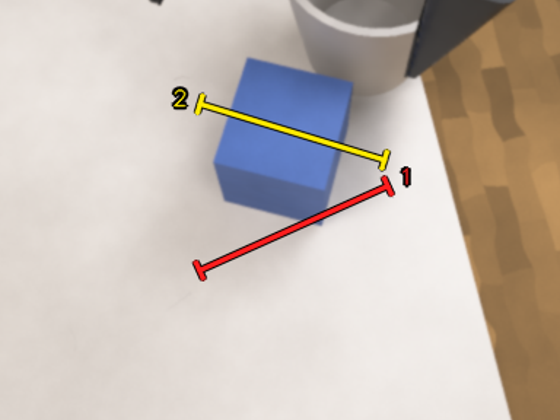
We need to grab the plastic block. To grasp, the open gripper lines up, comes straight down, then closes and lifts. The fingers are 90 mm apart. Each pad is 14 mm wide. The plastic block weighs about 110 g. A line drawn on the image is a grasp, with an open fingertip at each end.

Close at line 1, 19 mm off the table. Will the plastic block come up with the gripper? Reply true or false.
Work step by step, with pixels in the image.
Open fingertips: (199, 270) and (387, 186)
Way in: clear.
The fingers overlap it by 36 mm from their tips.
They meet a corner or a slope.
That's too steep for friction to hold.
Answer: false
